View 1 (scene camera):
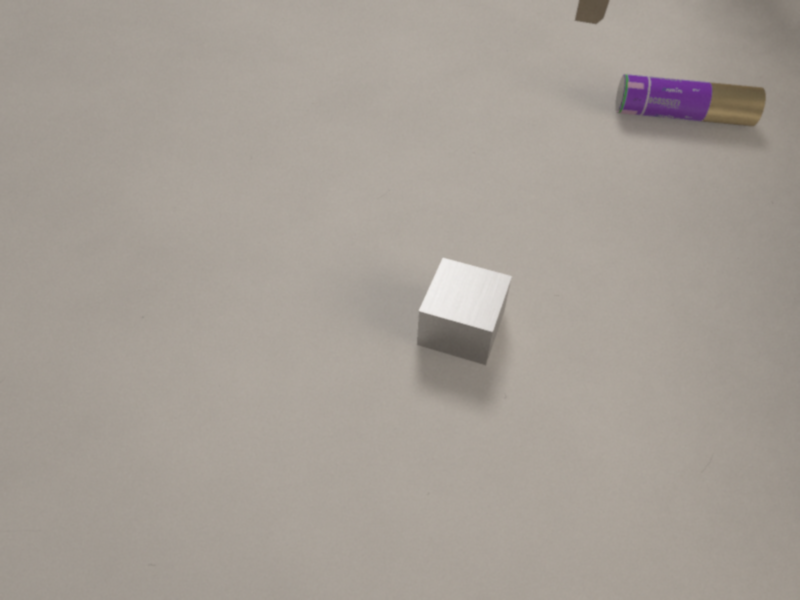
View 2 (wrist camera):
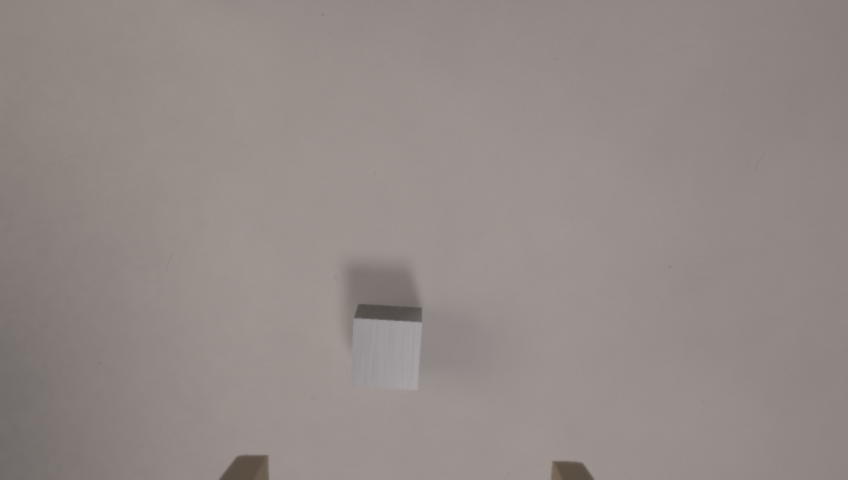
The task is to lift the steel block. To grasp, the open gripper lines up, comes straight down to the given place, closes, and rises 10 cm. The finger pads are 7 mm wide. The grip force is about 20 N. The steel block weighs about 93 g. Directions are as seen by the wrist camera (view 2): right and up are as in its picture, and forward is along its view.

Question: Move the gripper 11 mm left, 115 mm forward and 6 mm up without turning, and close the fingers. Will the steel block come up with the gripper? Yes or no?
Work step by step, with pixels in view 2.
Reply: Open fingertips: [316, 337] and [457, 340]
Their height above the table: 11 mm
Way in: clear.
The fingers overlap it by 7 mm from their tips.
Width at the pads: 24 mm
Once gripped, the pads press on it head-on.
Weight: about 93 g
Center of mass: [387, 345], 4 mm horizontally from the middle of where it's gripped
The pads can hold that.
Answer: Yes
